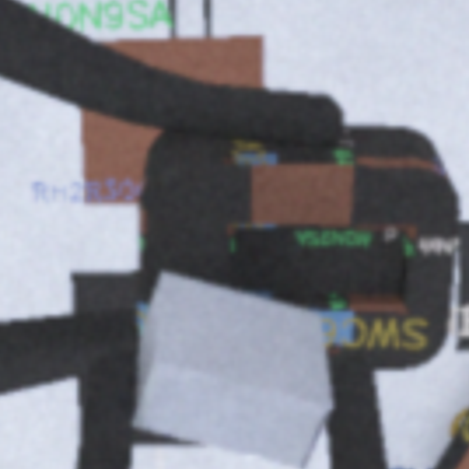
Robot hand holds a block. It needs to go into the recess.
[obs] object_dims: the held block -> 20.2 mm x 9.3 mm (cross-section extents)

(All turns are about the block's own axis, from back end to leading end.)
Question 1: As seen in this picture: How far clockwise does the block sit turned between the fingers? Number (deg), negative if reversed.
16
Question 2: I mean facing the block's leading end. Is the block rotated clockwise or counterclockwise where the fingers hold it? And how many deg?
Counterclockwise, 16 degrees
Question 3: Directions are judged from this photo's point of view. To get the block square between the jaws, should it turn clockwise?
No
